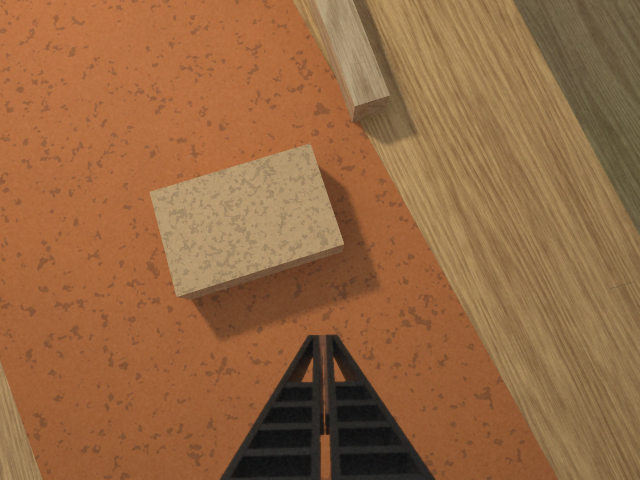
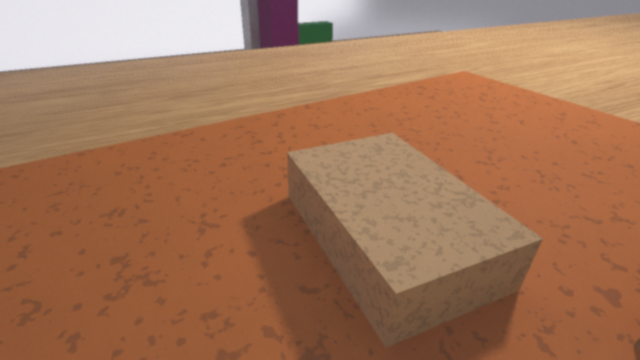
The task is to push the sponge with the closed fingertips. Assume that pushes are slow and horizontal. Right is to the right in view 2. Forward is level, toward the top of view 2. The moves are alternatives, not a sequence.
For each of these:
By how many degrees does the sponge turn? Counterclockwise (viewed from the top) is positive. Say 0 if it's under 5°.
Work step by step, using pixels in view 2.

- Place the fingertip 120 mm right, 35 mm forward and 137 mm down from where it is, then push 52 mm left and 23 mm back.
Center of mass: (389, 213)
Path: (544, 241) to (434, 282)
Looking along the push, its line passes 38 mm left of the center of mass.
Pushing on the left turns it clockwise.
Answer: -42

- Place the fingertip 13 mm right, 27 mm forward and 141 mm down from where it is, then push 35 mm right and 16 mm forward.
Center of mass: (389, 213)
Path: (283, 259) to (367, 234)
Looking along the push, its line passes 2 mm right of the center of mass.
That leaves almost no lever to turn it.
Answer: 0

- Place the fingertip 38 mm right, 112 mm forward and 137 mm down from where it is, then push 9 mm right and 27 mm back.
Center of mass: (389, 213)
Path: (338, 151) to (357, 175)
The line of the push goes through the center of mass.
That leaves almost no lever to turn it.
Answer: 0
